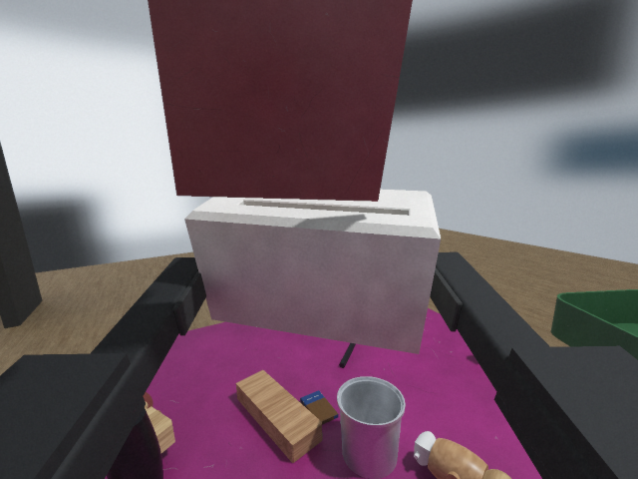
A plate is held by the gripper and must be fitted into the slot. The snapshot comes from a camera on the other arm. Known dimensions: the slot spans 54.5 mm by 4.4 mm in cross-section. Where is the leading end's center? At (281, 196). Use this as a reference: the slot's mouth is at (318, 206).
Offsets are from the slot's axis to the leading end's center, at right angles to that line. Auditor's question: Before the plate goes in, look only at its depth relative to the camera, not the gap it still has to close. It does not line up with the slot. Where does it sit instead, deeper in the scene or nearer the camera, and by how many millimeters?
Nearer the camera, 10 mm
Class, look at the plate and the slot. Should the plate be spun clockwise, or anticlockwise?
clockwise
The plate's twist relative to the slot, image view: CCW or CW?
CCW
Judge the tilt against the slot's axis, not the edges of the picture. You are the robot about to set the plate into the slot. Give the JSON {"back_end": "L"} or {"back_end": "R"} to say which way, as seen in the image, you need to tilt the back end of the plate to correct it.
{"back_end": "L"}
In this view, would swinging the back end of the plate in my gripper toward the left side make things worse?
No
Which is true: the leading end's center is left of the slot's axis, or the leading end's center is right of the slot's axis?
left
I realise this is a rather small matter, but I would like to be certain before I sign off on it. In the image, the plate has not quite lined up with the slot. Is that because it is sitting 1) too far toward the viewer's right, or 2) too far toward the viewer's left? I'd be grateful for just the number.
2
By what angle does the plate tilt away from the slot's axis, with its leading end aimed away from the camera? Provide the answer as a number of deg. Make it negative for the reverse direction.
-2
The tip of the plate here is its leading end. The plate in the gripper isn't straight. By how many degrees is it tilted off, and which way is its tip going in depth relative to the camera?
2°, tip toward the camera
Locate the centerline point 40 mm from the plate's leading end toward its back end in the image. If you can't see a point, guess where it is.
(284, 17)
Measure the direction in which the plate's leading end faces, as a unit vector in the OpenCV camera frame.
[-0.06, 0.89, 0.46]
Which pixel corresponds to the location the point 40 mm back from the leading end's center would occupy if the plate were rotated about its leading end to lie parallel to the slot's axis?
(263, 15)
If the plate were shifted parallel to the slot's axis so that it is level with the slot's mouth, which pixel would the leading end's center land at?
(283, 221)
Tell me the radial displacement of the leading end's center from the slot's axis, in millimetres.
15 mm
